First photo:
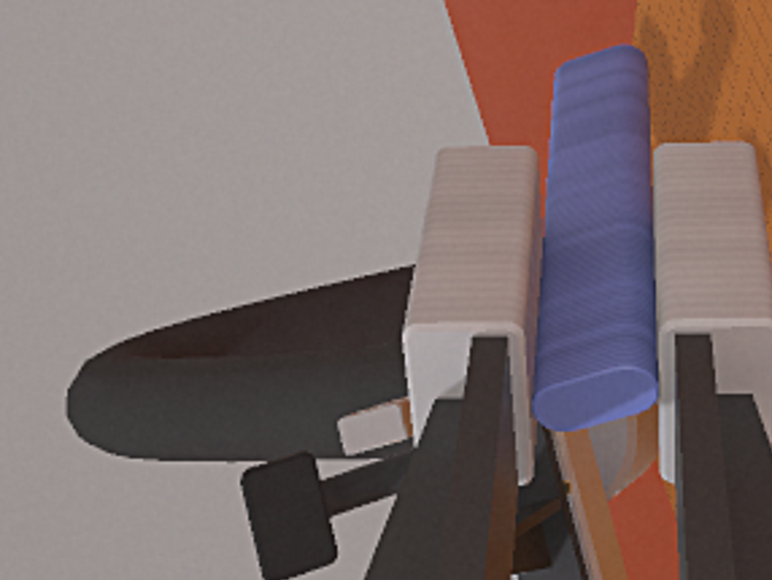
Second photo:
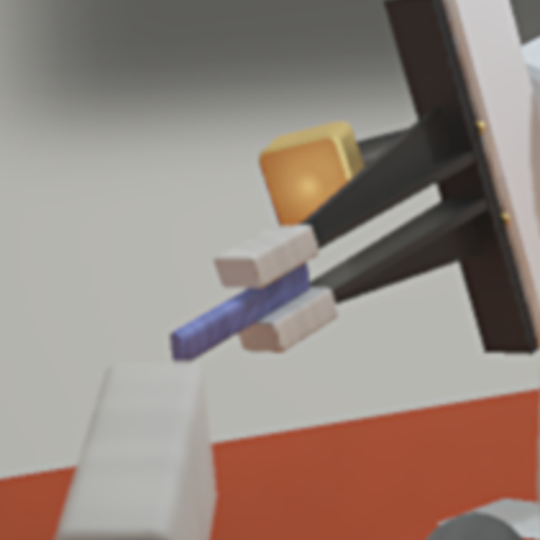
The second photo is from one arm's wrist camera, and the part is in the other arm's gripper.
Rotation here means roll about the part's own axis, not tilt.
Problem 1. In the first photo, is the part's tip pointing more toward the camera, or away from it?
Away
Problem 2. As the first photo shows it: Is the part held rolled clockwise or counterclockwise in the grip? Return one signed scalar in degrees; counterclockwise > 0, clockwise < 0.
19
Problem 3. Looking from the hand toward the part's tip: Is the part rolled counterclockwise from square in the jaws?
Yes
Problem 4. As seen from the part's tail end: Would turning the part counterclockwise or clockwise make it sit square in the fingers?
Clockwise
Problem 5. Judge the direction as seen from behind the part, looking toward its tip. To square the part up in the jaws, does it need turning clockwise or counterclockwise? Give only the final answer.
Clockwise
